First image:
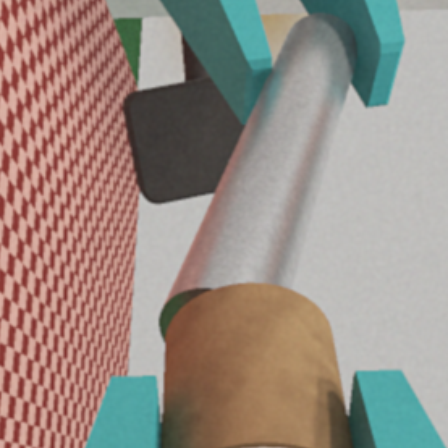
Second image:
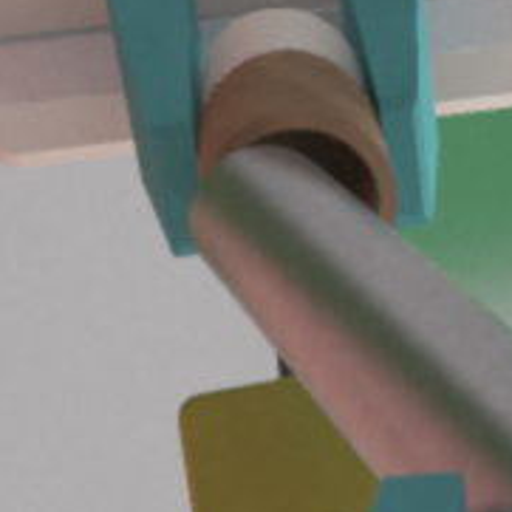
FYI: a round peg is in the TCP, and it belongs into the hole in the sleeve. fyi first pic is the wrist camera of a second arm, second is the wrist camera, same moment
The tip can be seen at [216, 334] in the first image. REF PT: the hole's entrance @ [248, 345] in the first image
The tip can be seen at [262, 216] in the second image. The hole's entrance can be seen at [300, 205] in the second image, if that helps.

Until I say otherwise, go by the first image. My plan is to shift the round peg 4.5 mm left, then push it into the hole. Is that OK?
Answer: Not yet. That move goes the wrong way. Swing the round peg's rear end 15° left, pivoting on its tip. Shift the round peg 4.5 mm right. Then push it straight in.
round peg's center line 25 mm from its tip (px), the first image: [253, 233]
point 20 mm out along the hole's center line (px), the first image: [242, 255]
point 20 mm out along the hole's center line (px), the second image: [310, 273]
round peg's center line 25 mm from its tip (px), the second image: [334, 289]
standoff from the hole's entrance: 2.4 mm
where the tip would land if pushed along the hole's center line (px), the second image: [262, 209]
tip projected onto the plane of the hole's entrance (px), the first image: [216, 347]
